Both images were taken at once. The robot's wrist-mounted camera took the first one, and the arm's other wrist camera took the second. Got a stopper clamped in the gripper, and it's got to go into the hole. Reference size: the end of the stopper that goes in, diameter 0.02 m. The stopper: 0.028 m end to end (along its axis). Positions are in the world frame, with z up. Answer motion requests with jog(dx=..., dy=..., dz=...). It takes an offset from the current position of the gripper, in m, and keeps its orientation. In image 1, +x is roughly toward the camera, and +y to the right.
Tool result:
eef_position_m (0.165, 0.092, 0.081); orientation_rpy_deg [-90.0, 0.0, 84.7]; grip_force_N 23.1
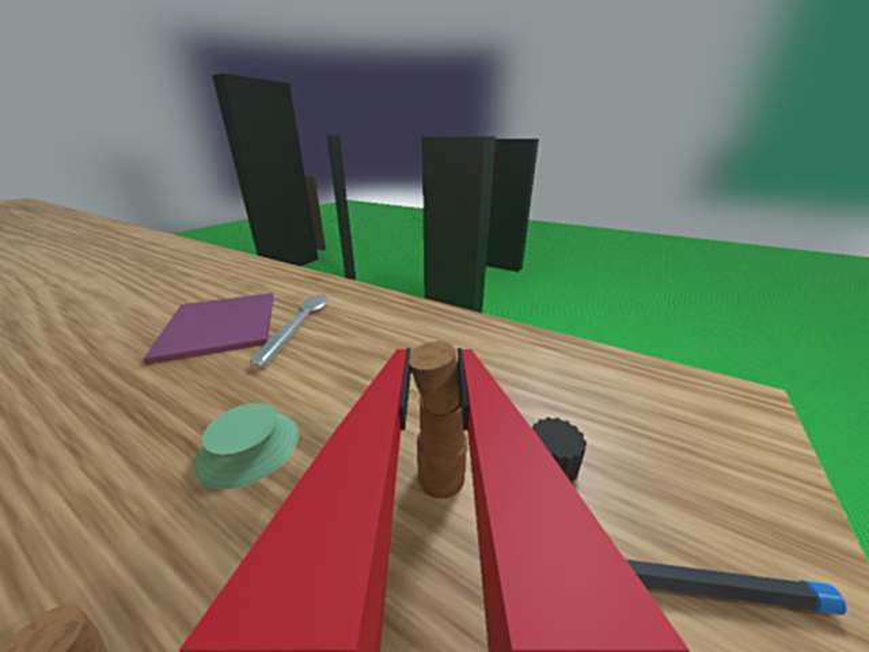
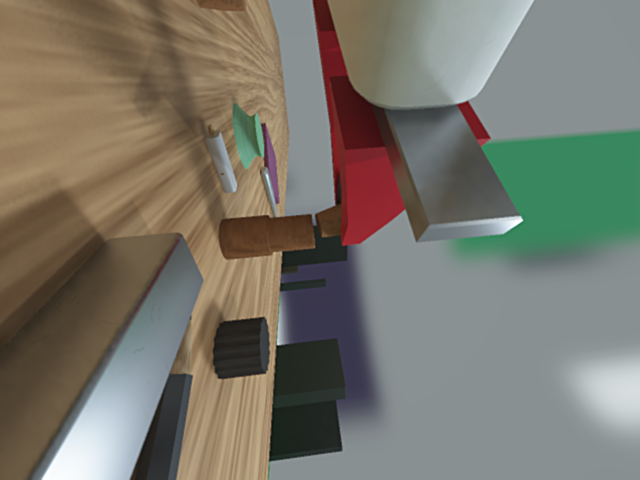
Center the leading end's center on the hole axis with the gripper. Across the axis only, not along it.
jog(dx=-0.006, dy=0.001, dz=0.000)
